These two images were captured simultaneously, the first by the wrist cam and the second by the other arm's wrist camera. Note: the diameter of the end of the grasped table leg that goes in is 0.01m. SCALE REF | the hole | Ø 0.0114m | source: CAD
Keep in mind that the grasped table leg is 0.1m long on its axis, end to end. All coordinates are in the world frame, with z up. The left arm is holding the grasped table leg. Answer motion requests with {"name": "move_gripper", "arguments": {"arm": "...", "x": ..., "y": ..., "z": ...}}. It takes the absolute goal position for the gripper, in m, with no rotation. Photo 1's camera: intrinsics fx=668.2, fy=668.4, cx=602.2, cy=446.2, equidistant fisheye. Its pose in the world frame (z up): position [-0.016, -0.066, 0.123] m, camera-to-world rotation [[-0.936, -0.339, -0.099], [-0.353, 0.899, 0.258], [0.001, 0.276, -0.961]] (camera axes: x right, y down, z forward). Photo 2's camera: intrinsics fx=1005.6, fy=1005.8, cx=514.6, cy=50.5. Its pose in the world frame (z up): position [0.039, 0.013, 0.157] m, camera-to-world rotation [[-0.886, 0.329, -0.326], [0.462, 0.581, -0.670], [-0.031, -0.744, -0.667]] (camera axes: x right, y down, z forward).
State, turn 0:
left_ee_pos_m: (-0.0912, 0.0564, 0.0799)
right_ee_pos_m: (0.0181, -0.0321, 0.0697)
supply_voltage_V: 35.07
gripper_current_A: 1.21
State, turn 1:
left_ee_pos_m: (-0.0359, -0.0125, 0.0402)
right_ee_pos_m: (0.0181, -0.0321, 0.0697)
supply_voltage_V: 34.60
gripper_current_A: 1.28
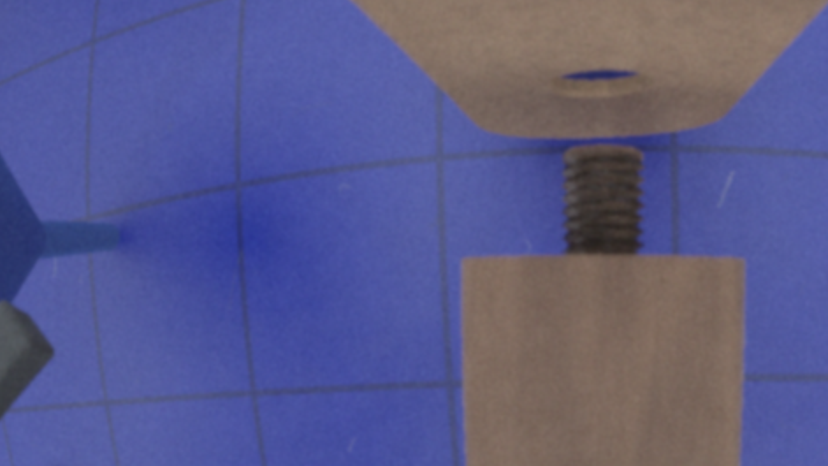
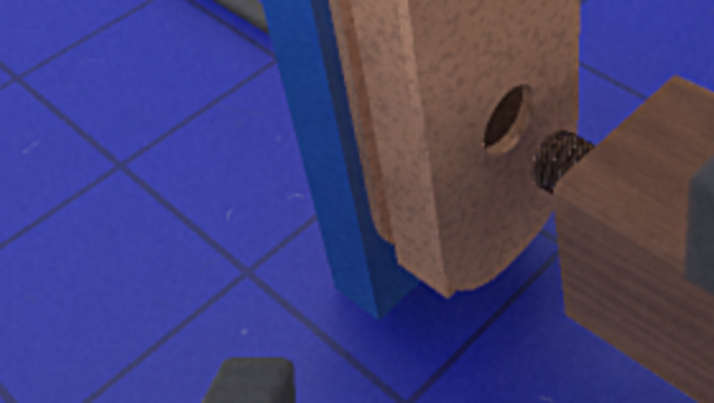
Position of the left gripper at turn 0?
(-0.0912, 0.0564, 0.0799)
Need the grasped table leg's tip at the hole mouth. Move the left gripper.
{"name": "move_gripper", "arguments": {"arm": "left", "x": -0.0327, "y": -0.0198, "z": 0.0433}}
